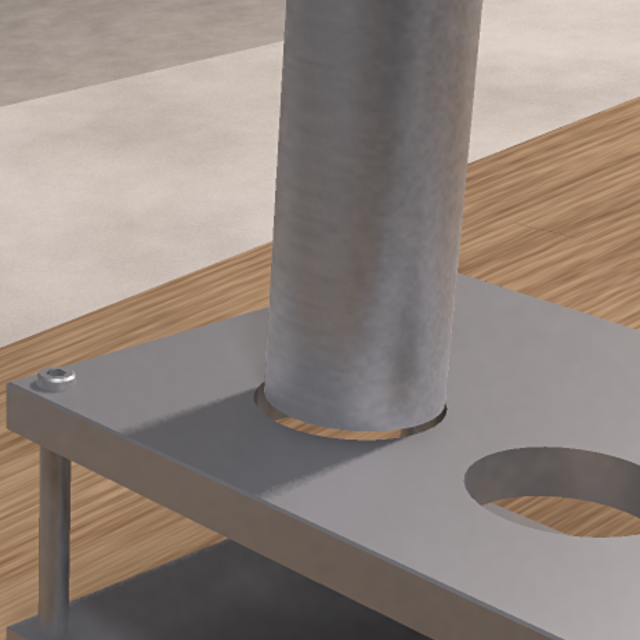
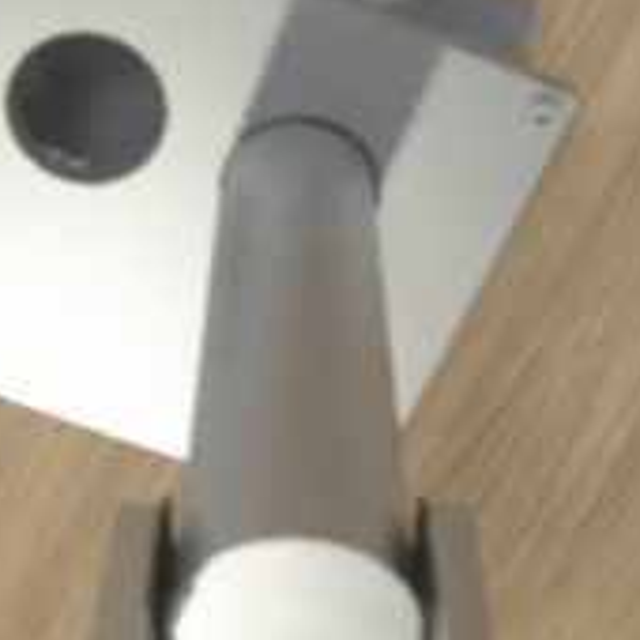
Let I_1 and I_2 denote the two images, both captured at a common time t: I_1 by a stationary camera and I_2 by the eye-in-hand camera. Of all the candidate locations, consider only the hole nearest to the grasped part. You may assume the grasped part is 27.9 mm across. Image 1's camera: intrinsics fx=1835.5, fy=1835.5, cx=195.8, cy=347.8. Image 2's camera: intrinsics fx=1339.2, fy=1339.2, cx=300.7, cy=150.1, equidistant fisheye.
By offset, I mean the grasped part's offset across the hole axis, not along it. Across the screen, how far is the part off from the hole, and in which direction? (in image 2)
1 mm to the left
